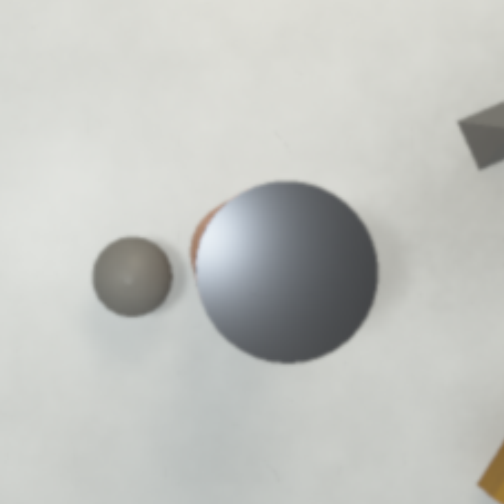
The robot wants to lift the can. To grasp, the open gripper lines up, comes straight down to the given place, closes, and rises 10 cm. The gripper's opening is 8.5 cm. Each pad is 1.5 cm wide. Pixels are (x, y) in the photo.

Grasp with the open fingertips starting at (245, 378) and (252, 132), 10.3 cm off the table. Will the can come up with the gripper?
Yes.
